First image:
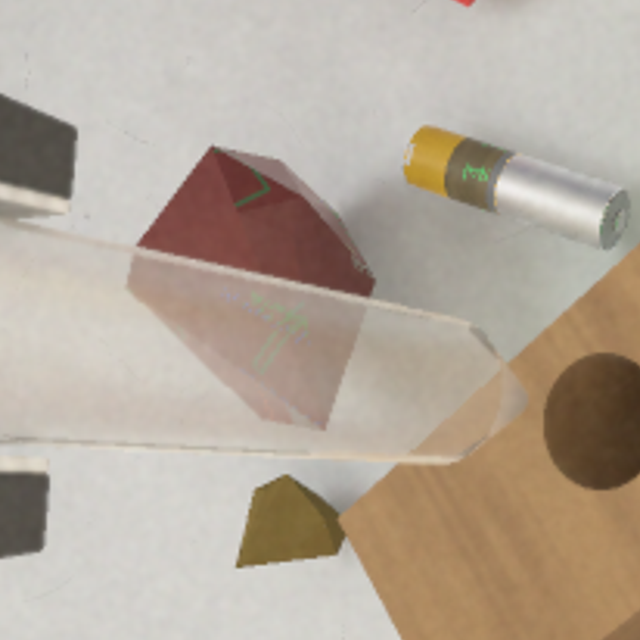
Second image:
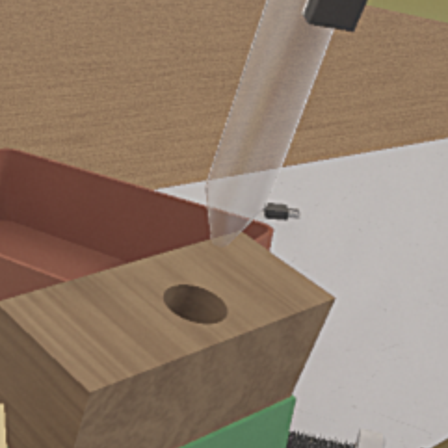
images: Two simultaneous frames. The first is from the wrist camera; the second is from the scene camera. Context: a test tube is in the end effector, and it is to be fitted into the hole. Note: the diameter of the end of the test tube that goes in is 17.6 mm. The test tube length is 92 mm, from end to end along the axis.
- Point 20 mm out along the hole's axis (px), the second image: (214, 248)
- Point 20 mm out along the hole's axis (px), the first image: (527, 412)
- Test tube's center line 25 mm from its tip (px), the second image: (246, 165)
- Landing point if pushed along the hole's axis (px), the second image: (196, 306)

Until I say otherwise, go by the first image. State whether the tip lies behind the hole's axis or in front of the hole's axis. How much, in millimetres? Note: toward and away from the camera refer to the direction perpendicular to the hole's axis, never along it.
0 mm
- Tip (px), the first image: (513, 399)

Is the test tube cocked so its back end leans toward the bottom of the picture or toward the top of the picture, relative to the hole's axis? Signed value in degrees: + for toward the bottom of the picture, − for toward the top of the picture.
-0.2

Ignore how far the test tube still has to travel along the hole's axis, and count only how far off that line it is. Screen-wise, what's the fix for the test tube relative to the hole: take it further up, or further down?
Take it further down on the screen.

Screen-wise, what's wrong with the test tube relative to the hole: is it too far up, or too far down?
It's too far up on the screen.
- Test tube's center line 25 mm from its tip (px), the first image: (391, 383)
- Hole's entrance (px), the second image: (195, 303)
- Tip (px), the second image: (219, 242)
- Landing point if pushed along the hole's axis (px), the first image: (600, 410)
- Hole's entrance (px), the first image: (601, 421)
